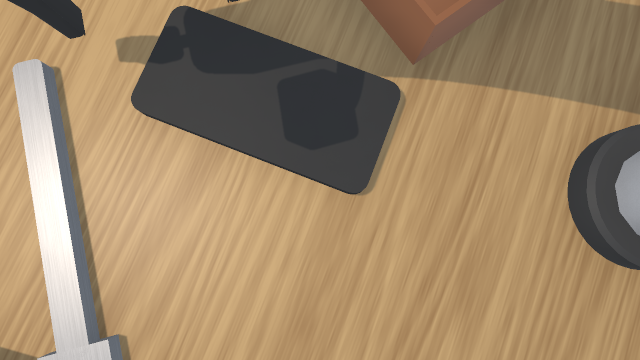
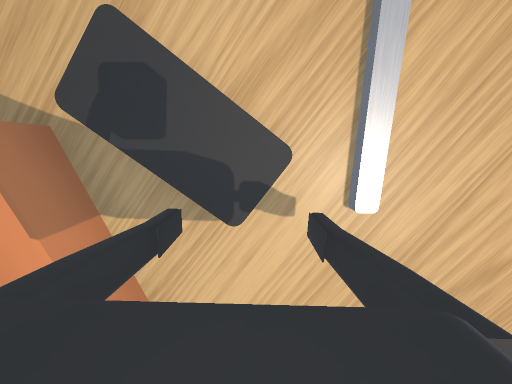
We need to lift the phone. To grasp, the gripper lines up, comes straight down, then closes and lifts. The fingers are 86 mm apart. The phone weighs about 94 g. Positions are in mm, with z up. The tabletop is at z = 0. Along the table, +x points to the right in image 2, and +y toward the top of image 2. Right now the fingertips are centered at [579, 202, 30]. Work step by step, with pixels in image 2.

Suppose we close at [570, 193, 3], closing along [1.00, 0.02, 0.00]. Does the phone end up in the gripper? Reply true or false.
Open fingertips: [184, 221] and [288, 219]
Their height above the table: 3 mm
Way in: clear.
The fingers overlap it by 6 mm from their tips.
They meet a corner or a slope.
That's too steep for friction to hold.
Answer: false
